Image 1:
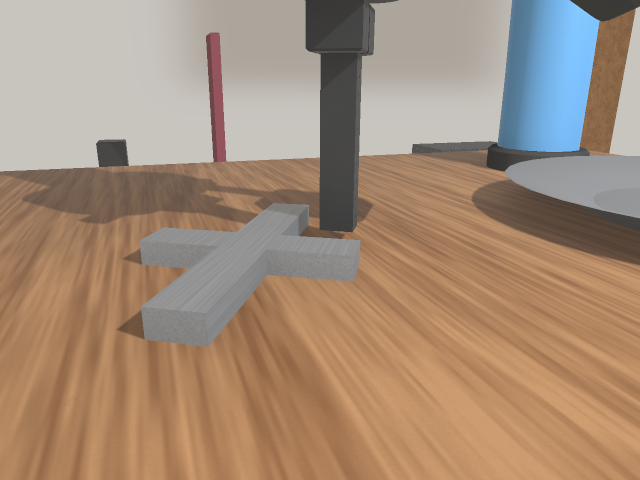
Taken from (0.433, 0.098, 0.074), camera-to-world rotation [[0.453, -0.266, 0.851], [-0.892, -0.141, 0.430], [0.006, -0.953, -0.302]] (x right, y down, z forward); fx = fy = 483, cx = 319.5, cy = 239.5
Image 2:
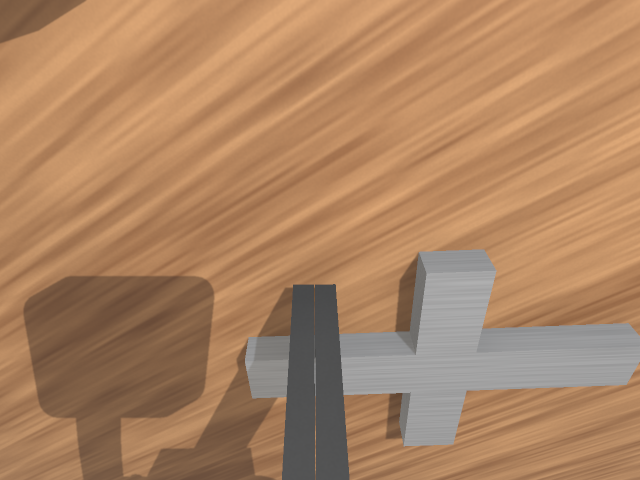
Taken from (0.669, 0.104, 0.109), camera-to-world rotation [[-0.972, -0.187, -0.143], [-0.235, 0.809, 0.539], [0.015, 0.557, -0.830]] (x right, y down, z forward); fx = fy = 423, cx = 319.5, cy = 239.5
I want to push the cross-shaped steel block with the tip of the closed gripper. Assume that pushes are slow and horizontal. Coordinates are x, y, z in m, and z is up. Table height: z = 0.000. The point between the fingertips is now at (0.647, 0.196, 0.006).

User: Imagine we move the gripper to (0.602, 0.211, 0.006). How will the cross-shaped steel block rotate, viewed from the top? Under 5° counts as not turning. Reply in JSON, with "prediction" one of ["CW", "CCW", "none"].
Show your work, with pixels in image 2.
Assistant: The push goes from (314, 304) to (426, 354).
In image 2, it goes mostly right.
The center of mass is at (438, 361).
The push's line passes through the center of mass.
Pushing right, through the center of mass, slides it with almost no turn.
Answer: {"prediction": "none"}
